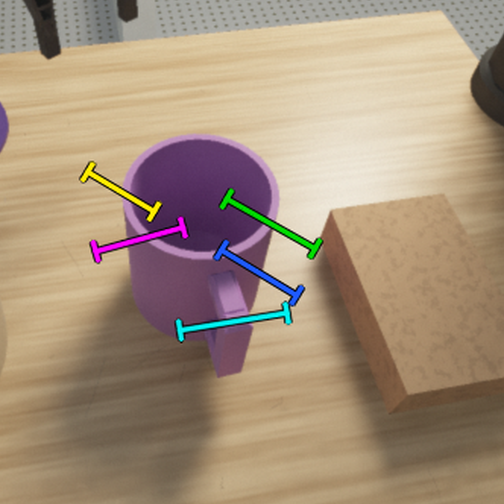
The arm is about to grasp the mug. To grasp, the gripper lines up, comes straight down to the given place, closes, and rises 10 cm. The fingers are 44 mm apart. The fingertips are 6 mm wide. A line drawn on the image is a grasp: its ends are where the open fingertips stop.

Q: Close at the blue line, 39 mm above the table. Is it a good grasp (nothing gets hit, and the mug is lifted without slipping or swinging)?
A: Yes
